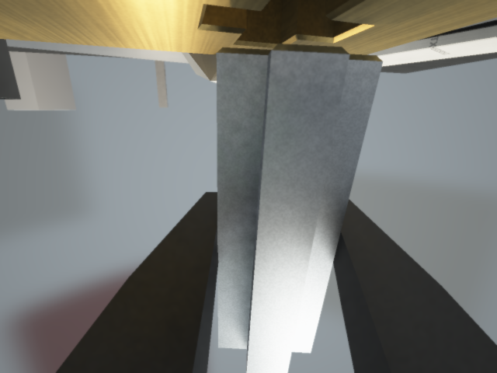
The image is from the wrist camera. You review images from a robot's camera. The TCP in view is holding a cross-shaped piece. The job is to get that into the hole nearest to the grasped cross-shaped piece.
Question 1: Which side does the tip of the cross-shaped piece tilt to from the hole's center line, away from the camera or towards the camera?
Towards
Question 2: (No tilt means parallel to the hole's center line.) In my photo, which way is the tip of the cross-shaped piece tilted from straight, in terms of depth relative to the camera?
Toward the camera
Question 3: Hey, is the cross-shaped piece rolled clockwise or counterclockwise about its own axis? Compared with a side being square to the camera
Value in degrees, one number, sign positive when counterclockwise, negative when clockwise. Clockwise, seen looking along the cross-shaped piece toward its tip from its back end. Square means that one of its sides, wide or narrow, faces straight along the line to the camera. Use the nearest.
-8
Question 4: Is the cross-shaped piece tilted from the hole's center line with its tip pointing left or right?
Right
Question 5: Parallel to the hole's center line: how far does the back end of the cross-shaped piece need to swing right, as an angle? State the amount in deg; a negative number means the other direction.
3
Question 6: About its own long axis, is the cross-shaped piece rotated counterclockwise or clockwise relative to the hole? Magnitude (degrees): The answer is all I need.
Counterclockwise, 16 degrees
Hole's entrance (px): [282, 27]
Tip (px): [295, 53]
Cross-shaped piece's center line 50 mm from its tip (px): [275, 228]
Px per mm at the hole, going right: 4.3
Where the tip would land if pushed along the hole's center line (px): [297, 26]
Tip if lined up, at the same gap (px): [281, 54]
